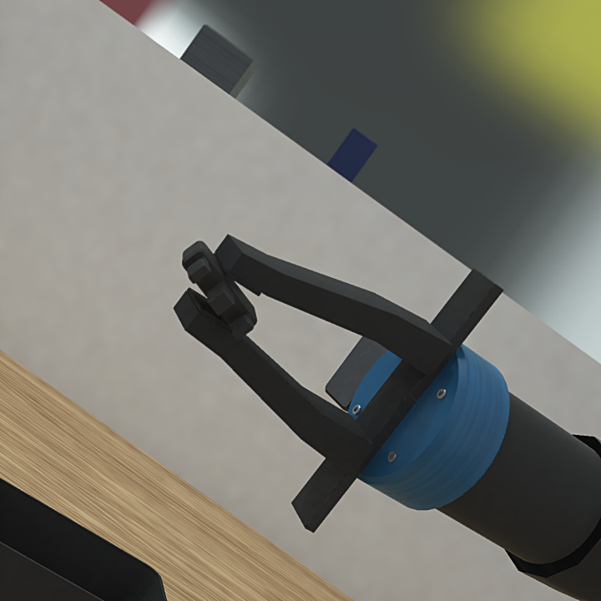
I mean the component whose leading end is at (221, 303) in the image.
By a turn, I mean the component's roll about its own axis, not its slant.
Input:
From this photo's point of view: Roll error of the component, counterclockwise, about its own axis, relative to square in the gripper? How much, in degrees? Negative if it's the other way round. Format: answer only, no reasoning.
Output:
-17
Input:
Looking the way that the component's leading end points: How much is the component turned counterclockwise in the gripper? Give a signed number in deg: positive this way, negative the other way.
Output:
17
